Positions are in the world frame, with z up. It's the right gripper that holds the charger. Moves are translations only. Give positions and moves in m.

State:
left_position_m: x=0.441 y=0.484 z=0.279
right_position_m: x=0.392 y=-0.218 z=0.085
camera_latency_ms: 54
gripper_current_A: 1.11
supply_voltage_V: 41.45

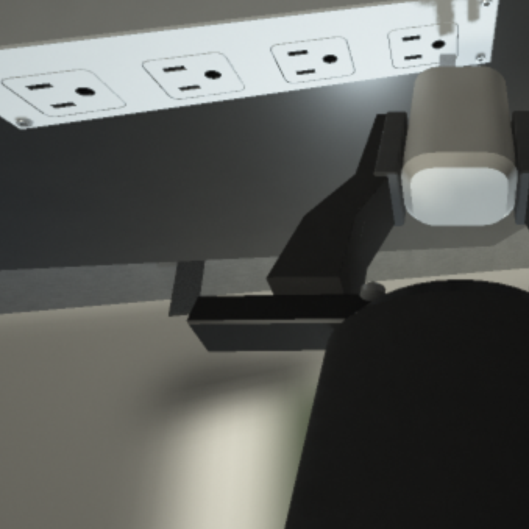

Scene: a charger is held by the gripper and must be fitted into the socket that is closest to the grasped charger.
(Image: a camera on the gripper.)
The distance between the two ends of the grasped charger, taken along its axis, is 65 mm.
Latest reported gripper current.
1.11 A

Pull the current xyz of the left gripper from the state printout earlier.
x=0.441 y=0.484 z=0.279

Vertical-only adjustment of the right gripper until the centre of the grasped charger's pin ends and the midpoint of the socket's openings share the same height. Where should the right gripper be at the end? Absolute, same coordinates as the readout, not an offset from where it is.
x=0.392 y=-0.218 z=0.073
